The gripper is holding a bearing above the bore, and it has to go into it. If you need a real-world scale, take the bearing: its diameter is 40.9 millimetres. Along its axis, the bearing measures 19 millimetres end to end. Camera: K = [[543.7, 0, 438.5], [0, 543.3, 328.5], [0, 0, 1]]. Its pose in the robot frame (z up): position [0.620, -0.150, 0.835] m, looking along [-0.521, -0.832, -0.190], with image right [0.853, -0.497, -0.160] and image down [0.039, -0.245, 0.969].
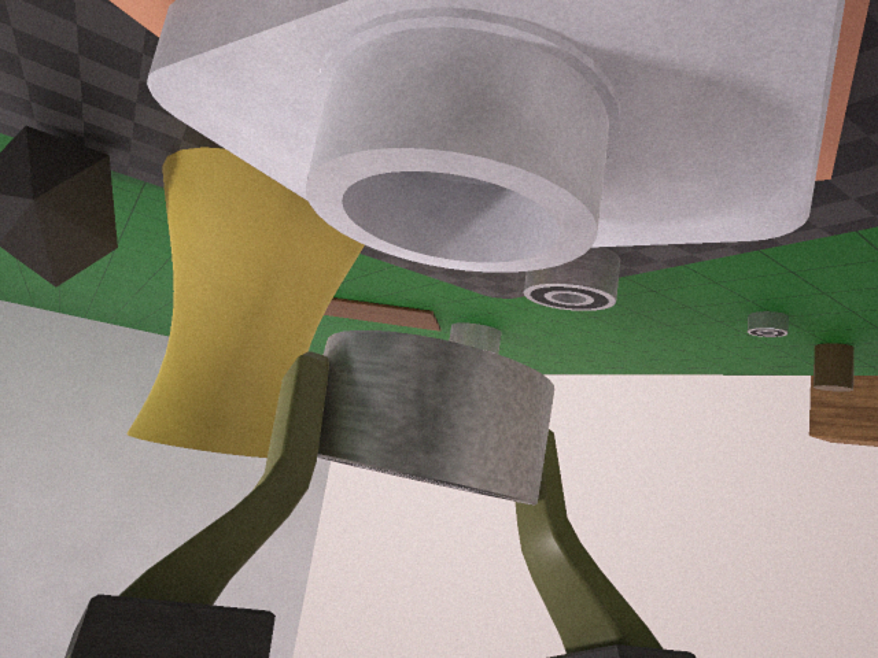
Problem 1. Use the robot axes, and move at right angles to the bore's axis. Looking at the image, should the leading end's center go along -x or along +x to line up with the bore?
-x
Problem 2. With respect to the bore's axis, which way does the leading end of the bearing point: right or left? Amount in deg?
3° right
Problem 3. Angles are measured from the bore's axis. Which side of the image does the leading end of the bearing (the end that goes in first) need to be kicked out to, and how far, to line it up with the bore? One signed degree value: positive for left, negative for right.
3°
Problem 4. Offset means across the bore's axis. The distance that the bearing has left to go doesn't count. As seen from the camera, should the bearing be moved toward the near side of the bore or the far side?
far
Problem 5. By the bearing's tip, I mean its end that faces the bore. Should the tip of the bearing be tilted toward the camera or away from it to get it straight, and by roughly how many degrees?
Toward the camera, 5°
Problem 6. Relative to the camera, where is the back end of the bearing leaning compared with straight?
Toward the camera
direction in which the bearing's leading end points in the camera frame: [0.21, -0.94, 0.28]
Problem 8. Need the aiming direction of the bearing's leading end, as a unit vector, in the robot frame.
[-0.01, -0.11, -0.99]
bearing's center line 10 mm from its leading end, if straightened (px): (430, 425)
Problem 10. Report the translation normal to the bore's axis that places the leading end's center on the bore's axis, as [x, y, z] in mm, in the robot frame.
[-3.3, -0.5, 0.0]
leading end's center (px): (439, 369)
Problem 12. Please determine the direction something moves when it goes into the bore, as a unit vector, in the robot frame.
[0.00, 0.00, -1.00]
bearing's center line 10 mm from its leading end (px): (427, 424)
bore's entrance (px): (449, 225)
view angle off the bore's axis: 68°
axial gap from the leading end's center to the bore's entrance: 28.2 mm
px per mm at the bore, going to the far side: 2.0
